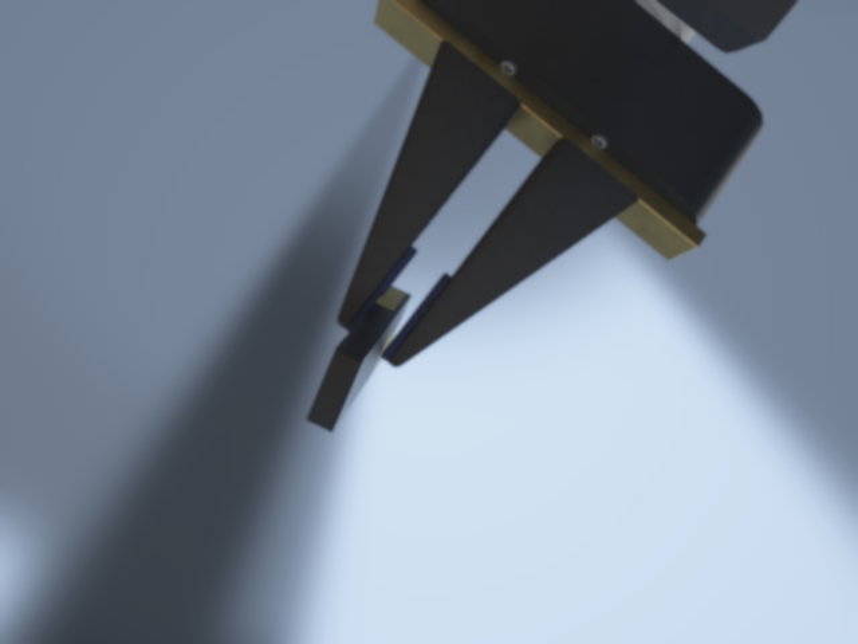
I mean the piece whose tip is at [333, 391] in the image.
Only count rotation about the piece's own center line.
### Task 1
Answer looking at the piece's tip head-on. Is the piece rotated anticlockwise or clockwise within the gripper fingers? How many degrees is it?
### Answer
14° anticlockwise
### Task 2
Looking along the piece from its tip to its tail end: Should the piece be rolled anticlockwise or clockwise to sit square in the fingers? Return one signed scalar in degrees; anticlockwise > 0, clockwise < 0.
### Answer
-14
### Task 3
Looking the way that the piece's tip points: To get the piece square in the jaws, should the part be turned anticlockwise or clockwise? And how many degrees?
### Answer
14° anticlockwise
